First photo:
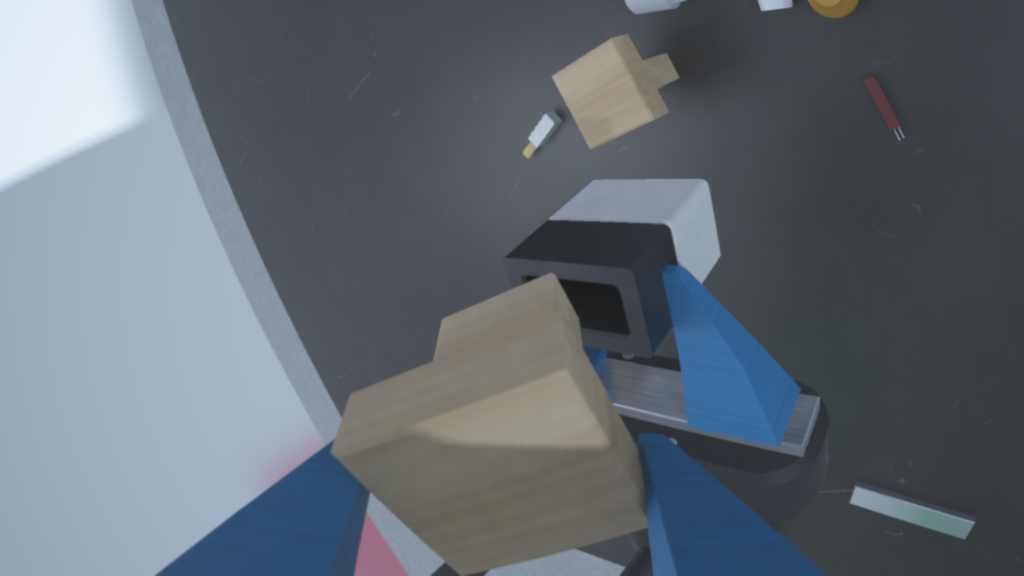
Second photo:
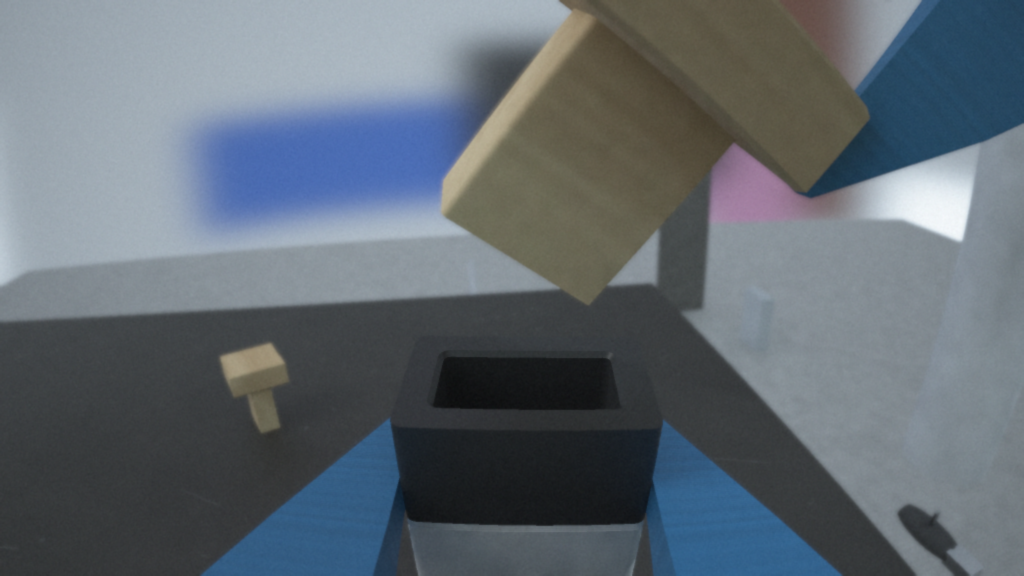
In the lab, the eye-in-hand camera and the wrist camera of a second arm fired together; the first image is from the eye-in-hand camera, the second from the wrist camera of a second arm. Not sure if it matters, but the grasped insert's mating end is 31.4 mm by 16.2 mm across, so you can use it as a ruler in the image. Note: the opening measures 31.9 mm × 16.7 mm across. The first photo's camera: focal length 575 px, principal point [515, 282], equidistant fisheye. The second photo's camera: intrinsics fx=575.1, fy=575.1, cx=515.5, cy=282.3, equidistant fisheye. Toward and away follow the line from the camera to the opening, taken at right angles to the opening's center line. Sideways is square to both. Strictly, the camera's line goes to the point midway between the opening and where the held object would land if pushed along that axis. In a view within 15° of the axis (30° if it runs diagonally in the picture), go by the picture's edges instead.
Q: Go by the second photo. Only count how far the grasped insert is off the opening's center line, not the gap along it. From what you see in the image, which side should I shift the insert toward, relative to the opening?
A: The right
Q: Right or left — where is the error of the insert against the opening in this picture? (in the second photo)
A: Left
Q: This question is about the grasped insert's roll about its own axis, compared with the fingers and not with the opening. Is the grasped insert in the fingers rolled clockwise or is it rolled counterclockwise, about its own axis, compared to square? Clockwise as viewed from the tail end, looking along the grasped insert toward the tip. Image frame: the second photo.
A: counterclockwise
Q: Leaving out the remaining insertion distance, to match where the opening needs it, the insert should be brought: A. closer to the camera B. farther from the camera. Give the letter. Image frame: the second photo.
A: A
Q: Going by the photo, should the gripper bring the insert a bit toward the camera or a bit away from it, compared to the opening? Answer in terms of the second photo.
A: A bit toward the camera, 10.8 mm.
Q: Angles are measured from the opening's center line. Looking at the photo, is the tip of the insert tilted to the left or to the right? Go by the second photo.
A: To the left.
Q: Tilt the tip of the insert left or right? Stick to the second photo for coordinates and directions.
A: Right
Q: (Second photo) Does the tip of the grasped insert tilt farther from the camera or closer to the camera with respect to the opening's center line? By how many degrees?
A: farther, 2°
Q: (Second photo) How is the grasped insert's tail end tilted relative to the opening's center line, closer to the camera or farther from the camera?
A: closer
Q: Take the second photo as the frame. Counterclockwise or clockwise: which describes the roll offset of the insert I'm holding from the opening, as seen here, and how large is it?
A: Counterclockwise, 8°.
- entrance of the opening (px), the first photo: [574, 306]
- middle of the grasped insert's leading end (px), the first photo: [510, 320]
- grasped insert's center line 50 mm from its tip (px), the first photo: [503, 475]
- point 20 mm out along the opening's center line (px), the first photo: [533, 350]
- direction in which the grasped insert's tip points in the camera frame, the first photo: [0.02, -0.52, 0.86]
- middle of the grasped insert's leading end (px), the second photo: [515, 241]
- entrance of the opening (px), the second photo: [527, 378]
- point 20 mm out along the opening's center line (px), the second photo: [527, 275]
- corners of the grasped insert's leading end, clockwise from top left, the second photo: [443, 178], [574, 262], [590, 307], [440, 214]
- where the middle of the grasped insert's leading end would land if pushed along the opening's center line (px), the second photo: [516, 346]
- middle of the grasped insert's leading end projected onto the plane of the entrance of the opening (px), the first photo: [557, 273]
